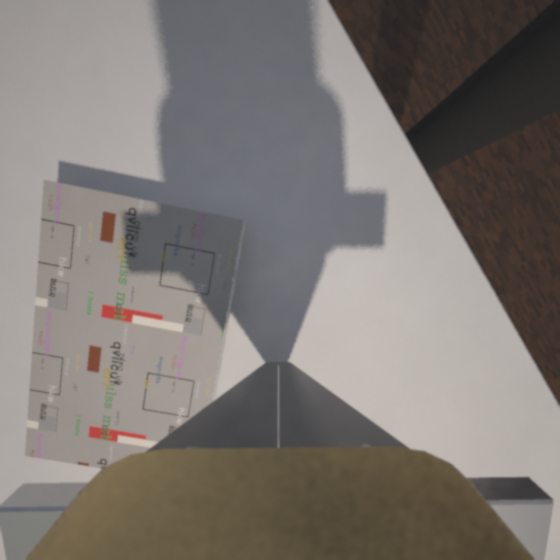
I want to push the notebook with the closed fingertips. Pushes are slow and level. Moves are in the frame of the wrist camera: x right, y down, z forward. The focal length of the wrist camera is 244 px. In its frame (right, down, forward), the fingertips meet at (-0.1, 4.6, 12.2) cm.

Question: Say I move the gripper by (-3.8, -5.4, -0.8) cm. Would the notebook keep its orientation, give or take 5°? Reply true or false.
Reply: false

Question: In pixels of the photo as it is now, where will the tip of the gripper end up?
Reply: (196, 261)

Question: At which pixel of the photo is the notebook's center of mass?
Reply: (134, 340)

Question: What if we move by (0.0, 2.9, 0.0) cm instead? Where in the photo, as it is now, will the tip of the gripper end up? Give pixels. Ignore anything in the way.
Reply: (278, 430)
